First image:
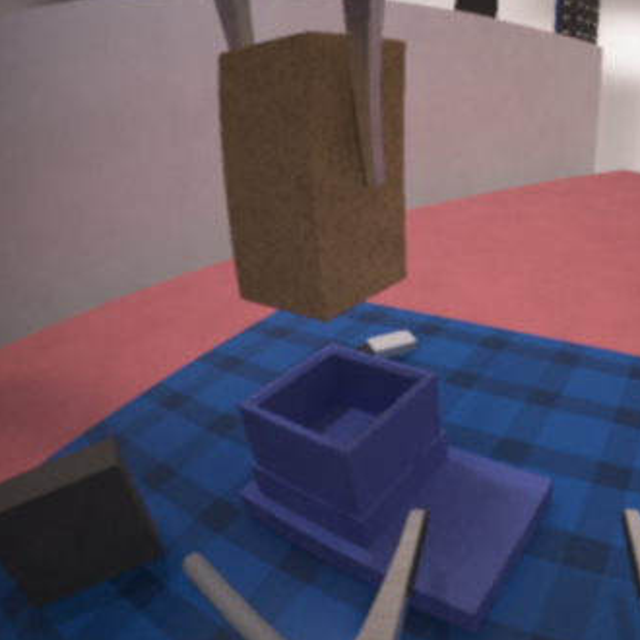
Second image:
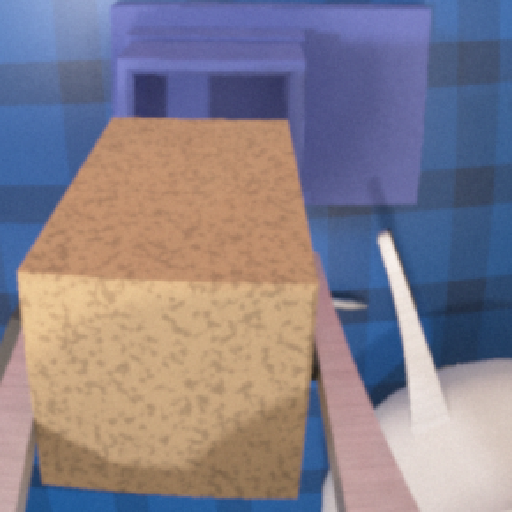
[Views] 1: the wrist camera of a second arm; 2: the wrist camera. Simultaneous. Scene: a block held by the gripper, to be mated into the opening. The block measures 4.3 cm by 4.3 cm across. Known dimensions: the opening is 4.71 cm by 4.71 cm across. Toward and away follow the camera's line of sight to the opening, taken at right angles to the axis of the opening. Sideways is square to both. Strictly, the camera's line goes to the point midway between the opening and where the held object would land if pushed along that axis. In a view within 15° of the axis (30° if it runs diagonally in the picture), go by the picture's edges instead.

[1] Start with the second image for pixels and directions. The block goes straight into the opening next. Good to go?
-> Yes. It's lined up and straight, so guide it straight in.
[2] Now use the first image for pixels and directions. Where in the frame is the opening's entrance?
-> (337,388)
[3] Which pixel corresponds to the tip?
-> (323,289)
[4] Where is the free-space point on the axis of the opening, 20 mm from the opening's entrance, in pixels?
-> (330,342)
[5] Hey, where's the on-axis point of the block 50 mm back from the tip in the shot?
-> (312,145)
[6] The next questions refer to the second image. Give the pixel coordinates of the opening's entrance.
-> (210,151)
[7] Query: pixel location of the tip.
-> (199,198)
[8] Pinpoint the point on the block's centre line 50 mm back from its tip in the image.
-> (183,296)
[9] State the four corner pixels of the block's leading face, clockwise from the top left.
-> (116,119), (283,122), (277,271), (121,266)
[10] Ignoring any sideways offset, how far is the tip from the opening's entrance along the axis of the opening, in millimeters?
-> 40.5 mm
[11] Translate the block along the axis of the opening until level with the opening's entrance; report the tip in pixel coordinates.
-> (207,148)
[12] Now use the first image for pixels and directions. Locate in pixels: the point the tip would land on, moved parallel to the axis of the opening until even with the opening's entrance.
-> (337,387)
